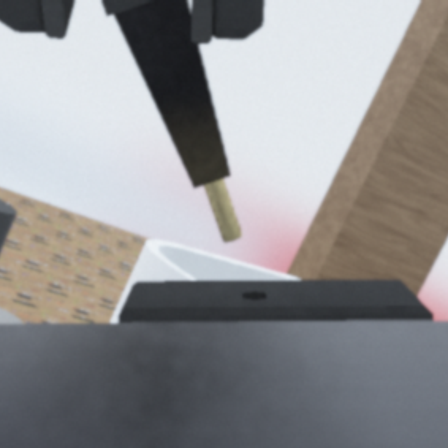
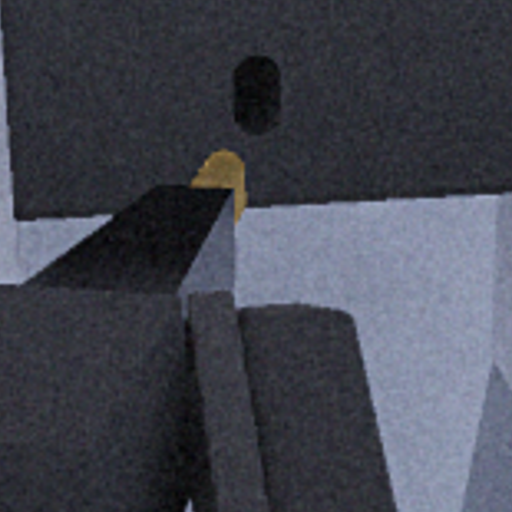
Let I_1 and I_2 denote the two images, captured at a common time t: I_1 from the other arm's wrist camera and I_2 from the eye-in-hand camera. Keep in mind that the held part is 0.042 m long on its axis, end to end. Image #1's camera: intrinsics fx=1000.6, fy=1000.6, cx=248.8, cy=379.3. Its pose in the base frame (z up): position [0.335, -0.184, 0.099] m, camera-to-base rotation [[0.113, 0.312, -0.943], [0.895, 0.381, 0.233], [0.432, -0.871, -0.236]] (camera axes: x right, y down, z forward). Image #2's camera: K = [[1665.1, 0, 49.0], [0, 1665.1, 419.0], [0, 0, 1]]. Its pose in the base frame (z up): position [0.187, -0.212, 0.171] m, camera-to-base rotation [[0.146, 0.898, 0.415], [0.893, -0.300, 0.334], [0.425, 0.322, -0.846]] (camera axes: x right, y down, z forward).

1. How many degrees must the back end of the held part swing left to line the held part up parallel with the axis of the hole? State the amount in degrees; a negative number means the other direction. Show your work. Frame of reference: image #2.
Tip at (226, 185)
30 mm back along its center line: (76, 420)
If it were straight, that would be at (287, 356)
The difference has a component of 205.8 px left
At about 22.18 px/mm, that's 205.8 / 22.18 = 9.3 mm
Its back end leans asin(9.3 / 30) = 18° that way, so its tip points right
=> -18
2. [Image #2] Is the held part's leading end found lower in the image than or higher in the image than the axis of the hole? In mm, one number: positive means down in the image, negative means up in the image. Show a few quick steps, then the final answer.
Tip at (226, 185), hole at (257, 95)
Gap along the axis ≈ 7.8 mm
Pushed straight in, it lands at (215, 154)
Its miss has a component of 59.3 px down in the image
Scale that way ≈ 15.34 px/mm
Offset = 59.3 / 15.34 = 3.9 mm
=> 3.9
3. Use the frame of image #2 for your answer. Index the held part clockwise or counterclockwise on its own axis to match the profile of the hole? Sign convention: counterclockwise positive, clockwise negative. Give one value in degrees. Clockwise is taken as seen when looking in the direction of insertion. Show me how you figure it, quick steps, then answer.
Across its tip, its midline runs from (206, 184) to (245, 185)
Matched to the hole, that would run from (206, 184) to (245, 185)
So it's rolled about 0°
=> 0
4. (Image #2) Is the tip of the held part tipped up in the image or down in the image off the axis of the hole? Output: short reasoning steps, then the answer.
Tip at (226, 185)
30 mm back along its center line: (76, 420)
If it were straight, that would be at (287, 356)
The difference has a component of 78.4 px down in the image
At about 20.65 px/mm, that's 78.4 / 20.65 = 3.8 mm
Its back end leans asin(3.8 / 30) = 7° that way, so its tip points up in the image
=> Up
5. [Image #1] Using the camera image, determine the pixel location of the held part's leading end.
(232, 236)
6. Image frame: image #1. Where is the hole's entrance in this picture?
(254, 295)
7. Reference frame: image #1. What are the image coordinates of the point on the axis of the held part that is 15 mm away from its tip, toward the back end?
(189, 113)
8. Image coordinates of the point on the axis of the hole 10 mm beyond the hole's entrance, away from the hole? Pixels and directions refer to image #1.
(254, 214)
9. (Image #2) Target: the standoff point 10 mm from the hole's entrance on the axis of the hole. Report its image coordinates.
(275, 130)
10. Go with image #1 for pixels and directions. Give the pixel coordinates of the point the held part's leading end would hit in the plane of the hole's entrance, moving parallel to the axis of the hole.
(233, 301)
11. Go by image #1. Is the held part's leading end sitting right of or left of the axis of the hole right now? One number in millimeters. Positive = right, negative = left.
-2.7
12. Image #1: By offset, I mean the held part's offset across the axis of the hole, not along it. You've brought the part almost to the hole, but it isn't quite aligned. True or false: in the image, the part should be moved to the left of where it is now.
False
